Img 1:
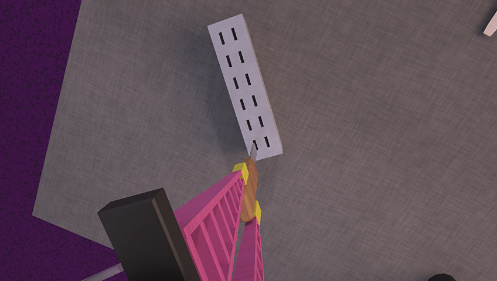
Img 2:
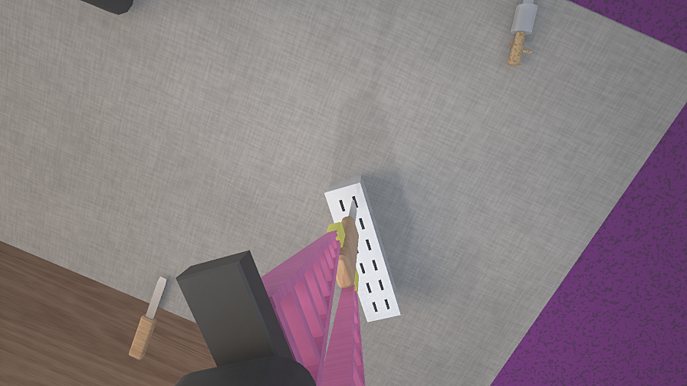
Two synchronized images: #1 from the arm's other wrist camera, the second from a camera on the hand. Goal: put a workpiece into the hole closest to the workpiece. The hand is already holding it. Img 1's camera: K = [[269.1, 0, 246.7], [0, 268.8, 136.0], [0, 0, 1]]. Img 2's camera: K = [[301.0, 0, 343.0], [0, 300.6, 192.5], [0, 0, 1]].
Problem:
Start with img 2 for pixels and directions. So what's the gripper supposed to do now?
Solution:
It's lined up and straight, so slide it straight in.
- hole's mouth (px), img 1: (255, 145)
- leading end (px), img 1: (255, 146)
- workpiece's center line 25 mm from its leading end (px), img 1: (253, 153)
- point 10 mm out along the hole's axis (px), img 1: (254, 147)
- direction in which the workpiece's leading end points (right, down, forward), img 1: [0.08, -0.23, 0.97]
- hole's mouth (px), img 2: (355, 202)
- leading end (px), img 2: (354, 203)
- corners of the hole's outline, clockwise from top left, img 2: (351, 196), (354, 195), (358, 207), (355, 208)
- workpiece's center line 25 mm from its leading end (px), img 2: (353, 211)
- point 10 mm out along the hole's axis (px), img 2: (354, 204)
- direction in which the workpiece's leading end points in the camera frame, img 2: [0.08, -0.23, 0.97]
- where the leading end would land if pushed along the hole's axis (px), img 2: (355, 202)
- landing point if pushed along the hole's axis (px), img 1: (255, 145)
